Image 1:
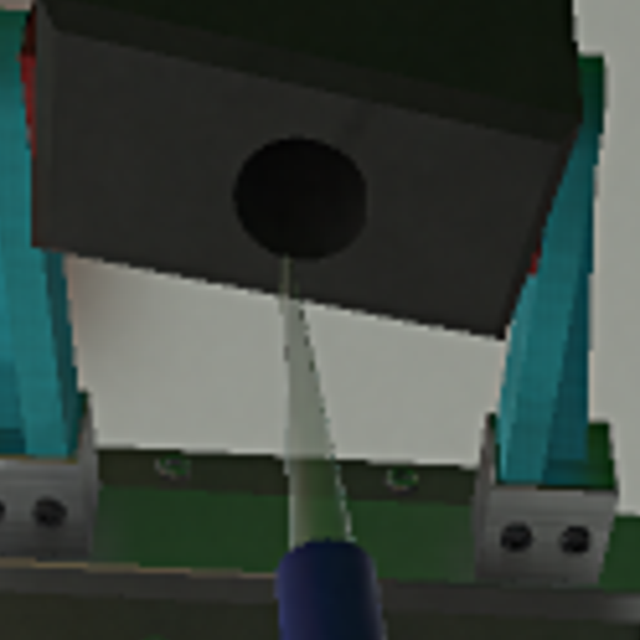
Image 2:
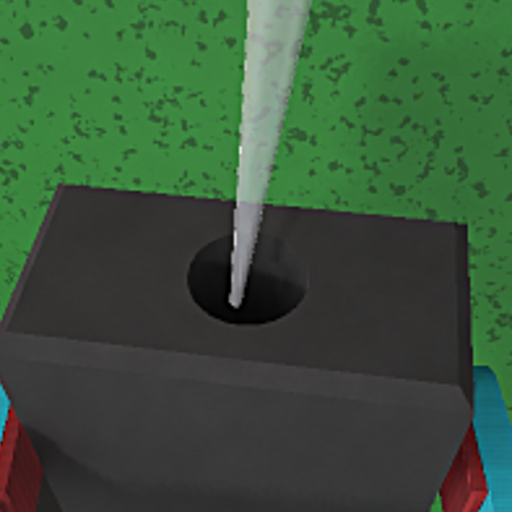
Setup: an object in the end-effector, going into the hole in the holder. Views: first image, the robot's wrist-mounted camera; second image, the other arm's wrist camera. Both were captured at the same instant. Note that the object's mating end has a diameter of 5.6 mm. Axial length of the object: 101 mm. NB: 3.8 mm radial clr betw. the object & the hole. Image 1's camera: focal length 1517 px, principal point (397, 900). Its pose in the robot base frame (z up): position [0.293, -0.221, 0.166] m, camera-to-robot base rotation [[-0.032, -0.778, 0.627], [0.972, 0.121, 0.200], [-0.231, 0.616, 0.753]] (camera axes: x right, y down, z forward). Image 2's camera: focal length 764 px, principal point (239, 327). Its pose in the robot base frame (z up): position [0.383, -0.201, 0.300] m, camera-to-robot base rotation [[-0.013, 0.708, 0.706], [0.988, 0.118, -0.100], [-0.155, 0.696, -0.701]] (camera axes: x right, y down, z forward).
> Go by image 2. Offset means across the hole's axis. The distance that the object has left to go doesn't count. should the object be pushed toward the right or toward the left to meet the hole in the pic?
toward the right
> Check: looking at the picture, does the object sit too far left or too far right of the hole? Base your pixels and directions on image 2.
Too far left
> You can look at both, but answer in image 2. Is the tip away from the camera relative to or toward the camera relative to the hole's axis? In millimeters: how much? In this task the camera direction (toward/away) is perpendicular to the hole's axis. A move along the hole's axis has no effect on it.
Toward, 5.2 mm
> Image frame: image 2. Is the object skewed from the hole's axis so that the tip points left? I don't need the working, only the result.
Yes
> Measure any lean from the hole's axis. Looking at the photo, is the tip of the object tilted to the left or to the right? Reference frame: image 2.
To the left.
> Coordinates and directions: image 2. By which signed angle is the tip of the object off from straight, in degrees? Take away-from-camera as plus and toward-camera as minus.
-4°
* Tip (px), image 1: (286, 260)
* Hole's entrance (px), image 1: (301, 201)
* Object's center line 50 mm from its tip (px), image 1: (331, 625)
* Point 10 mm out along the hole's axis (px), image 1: (297, 268)
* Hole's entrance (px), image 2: (247, 276)
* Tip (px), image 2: (235, 302)
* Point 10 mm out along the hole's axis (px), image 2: (247, 210)
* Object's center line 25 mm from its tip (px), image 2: (267, 87)
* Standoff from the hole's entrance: 2.1 mm
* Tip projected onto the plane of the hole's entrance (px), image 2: (235, 314)
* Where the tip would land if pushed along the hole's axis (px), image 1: (287, 247)
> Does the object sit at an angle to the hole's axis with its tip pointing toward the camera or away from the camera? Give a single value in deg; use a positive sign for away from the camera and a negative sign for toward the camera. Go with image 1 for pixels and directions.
4
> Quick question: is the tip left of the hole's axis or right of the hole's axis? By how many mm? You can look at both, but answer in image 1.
Left, 1.1 mm
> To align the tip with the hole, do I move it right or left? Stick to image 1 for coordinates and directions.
Right
